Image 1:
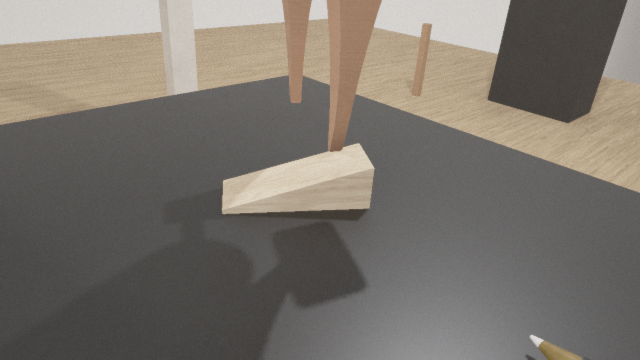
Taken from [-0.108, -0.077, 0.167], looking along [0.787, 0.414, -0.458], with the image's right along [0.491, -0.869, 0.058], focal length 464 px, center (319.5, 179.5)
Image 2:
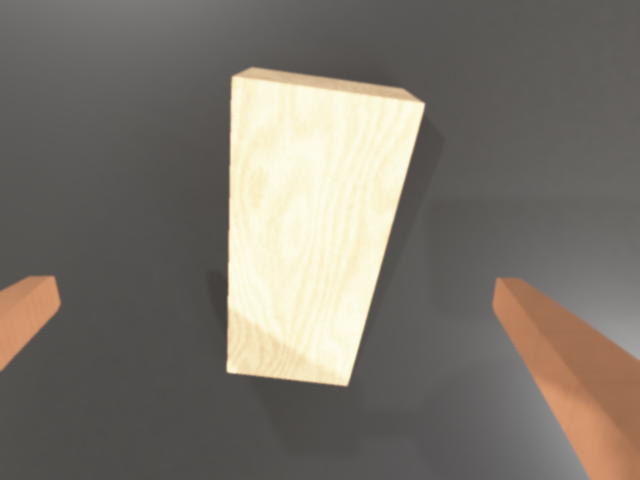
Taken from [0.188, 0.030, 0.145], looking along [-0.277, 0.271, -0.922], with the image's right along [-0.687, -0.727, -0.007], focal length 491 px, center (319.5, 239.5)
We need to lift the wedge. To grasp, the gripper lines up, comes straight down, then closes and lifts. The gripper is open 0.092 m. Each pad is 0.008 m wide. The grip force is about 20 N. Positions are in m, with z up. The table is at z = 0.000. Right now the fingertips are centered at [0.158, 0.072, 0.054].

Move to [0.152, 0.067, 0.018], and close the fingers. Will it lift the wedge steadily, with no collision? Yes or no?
Yes

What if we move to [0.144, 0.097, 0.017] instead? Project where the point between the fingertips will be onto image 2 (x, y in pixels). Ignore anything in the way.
[263, 311]

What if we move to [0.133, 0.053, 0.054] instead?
[423, 313]
